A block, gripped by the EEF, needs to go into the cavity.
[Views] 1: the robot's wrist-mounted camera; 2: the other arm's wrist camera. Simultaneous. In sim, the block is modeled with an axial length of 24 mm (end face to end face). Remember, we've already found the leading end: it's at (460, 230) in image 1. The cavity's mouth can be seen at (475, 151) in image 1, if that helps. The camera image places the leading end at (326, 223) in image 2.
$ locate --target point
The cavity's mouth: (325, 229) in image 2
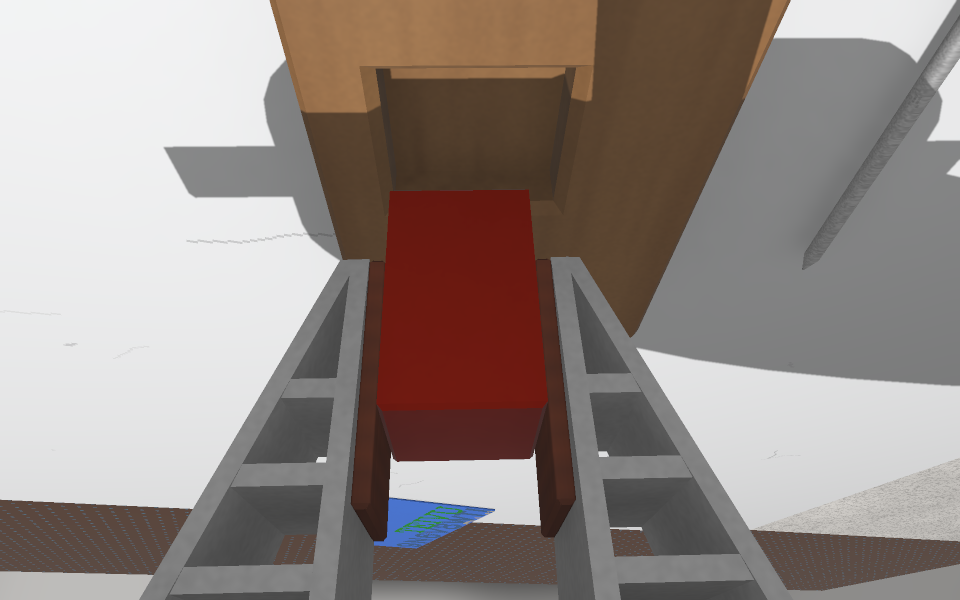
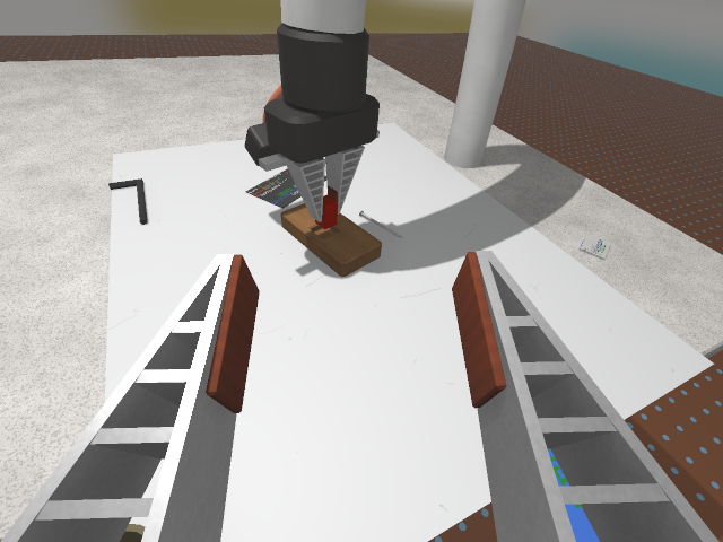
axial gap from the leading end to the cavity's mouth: 9 mm
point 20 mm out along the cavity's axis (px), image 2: (325, 210)
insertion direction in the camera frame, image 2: [-0.07, 0.73, 0.68]
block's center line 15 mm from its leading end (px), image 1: (461, 348)
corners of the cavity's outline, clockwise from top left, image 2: (309, 227), (327, 220), (341, 230), (323, 238)
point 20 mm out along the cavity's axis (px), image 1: (480, 297)
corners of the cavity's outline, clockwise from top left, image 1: (374, 77), (577, 76), (554, 208), (394, 210)
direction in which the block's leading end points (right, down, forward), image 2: [-0.07, 0.73, 0.68]
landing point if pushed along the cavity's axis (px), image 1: (459, 173)
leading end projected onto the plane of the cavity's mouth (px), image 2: (326, 231)

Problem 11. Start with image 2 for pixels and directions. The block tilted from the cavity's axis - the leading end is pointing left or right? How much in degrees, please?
0°
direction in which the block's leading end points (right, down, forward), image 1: [-0.02, -0.85, 0.53]
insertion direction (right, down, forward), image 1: [-0.02, -0.85, 0.53]

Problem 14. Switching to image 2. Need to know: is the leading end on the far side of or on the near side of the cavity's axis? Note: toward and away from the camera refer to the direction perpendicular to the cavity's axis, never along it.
near side

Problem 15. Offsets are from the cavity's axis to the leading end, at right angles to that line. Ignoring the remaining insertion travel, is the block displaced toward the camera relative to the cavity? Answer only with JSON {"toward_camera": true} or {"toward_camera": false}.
{"toward_camera": true}
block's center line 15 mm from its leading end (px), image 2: (326, 209)

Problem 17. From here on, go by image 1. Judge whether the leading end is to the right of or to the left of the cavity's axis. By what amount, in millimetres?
2 mm left

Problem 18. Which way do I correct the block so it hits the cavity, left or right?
right
